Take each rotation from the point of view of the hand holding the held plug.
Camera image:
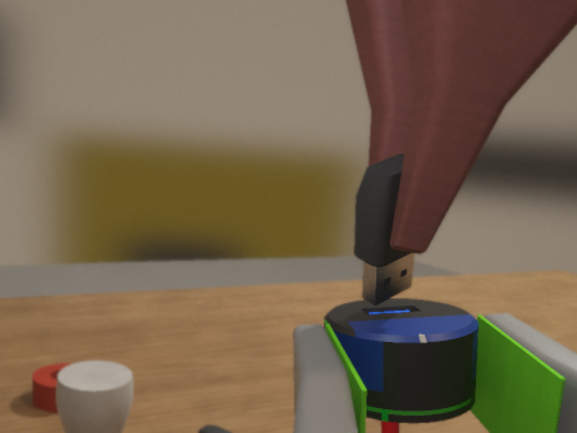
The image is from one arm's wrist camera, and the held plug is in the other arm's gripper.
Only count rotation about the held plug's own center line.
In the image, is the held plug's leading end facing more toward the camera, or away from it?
Away
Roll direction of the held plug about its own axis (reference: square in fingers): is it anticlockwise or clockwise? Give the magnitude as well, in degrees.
29° anticlockwise
